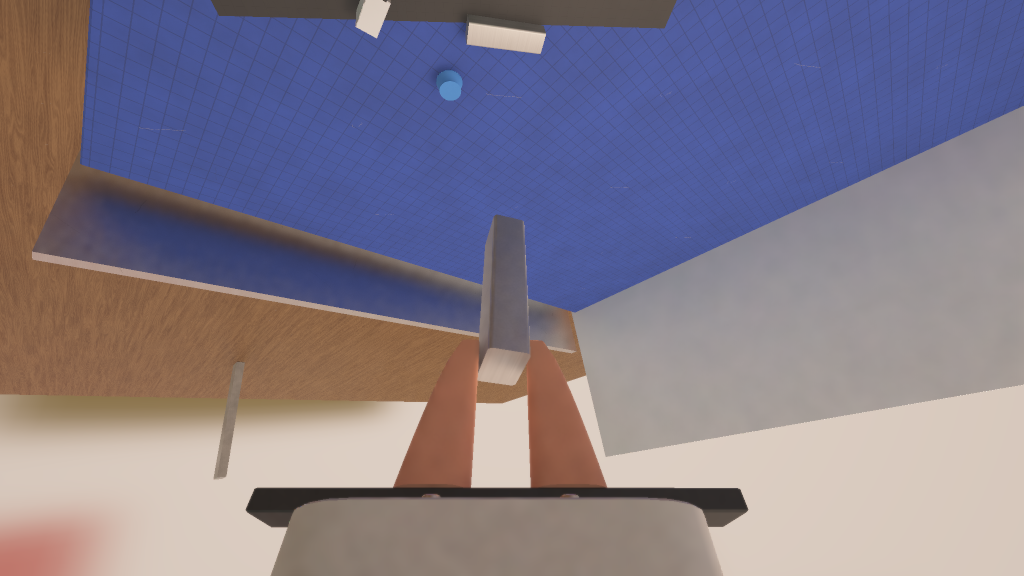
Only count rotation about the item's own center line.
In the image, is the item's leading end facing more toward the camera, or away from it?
away
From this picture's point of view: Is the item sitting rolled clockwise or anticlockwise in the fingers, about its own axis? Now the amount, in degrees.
clockwise, 14 degrees
